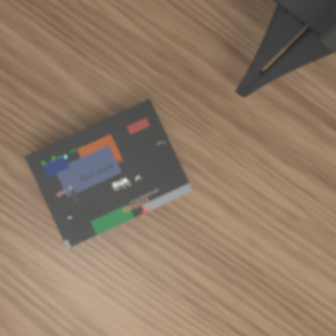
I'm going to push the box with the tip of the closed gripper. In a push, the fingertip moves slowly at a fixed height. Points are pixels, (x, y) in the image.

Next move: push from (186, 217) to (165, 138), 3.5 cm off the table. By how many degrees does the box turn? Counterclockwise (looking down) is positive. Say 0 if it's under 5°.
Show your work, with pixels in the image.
In the image, it goes mostly up.
The center of mass is at (106, 174).
The push's line passes right of the center of mass.
Pushing up, right of the center of mass, turns it counterclockwise.
Answer: 37
